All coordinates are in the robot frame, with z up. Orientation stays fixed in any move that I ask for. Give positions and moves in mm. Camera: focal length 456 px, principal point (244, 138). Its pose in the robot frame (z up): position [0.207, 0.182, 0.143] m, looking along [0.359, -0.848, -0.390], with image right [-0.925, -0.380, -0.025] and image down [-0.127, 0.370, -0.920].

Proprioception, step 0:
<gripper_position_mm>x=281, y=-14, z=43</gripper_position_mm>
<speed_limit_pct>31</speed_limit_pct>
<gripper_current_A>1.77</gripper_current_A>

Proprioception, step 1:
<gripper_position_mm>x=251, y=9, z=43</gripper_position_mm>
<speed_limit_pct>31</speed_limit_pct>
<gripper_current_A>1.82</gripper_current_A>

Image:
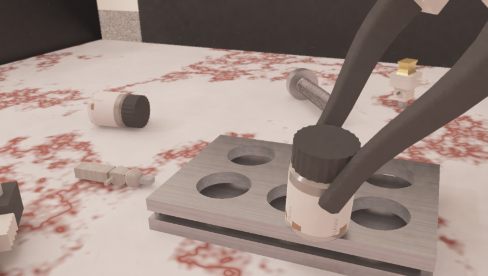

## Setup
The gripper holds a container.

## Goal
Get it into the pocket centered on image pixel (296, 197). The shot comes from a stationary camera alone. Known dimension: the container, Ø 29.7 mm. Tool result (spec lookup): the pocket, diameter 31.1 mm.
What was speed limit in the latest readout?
31%
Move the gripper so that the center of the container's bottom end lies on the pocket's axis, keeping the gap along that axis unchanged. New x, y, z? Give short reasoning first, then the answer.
Now at x=251, y=9, z=43
Move by x=16, y=-22, z=0
x: 251 + 16 = 267
y: 9 - 22 = -13
z: 43 + 0 = 43
So: x=267, y=-13, z=43
